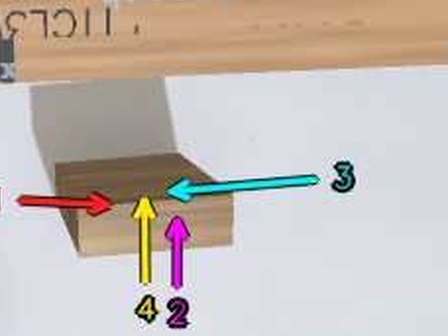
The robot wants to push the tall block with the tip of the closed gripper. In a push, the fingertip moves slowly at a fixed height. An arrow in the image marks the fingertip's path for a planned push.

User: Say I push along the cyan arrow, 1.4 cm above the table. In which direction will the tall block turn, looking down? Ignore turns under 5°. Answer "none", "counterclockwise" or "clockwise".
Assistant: none
